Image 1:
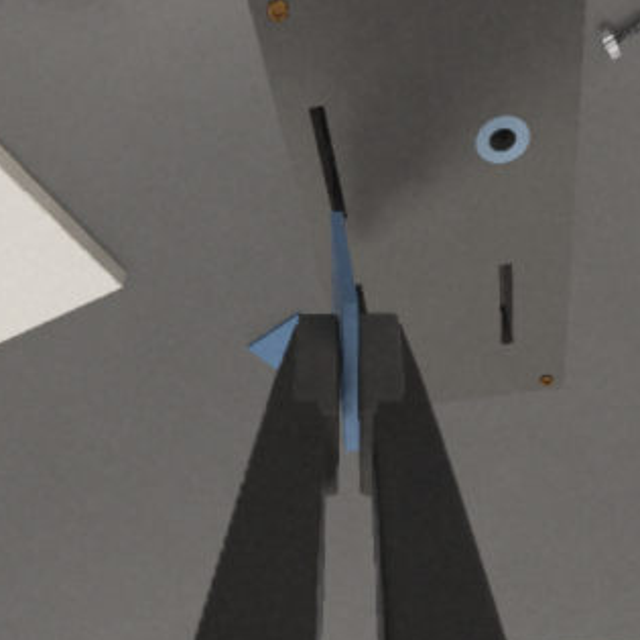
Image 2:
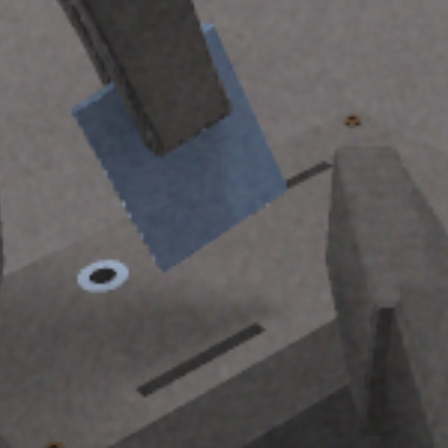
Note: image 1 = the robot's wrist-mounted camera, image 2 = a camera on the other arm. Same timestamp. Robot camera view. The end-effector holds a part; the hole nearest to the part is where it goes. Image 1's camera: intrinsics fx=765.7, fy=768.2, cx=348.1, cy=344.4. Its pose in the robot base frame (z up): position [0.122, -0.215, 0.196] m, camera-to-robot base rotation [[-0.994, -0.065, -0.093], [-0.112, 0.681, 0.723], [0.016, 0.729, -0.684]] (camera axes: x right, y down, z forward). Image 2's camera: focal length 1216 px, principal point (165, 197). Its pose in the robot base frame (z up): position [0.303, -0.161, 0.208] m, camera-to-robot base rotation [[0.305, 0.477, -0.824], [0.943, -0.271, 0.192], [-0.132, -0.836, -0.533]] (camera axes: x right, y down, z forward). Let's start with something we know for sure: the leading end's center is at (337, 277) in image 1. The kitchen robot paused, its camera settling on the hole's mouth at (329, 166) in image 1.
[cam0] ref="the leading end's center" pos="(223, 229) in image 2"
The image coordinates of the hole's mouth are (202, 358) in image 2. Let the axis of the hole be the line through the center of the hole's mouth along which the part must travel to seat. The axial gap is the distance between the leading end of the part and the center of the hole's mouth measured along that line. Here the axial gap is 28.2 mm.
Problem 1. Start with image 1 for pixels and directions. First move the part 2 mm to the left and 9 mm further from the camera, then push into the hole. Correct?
Not yet. That move goes the wrong way. Tilt the part's tail end 3° to the left and 16° further from the camera, pivoting on its leading end. Roll it 9° anticlockwise, as seen from its tail end. Shift the part 2 mm to the left and 9 mm nearer to the camera. Then push it straight in.
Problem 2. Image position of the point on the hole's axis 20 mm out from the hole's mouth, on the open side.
(329, 220)
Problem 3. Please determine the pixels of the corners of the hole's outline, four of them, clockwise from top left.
(308, 107), (324, 105), (347, 218), (333, 220)
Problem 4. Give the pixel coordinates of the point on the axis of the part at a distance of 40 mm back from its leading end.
(351, 380)
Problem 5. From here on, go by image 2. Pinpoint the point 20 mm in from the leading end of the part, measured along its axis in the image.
(185, 152)
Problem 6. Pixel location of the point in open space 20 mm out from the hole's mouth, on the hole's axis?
(190, 282)
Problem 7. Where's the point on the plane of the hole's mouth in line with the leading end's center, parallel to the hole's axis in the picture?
(237, 338)
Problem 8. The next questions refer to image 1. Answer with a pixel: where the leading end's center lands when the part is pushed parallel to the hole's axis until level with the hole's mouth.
(336, 199)
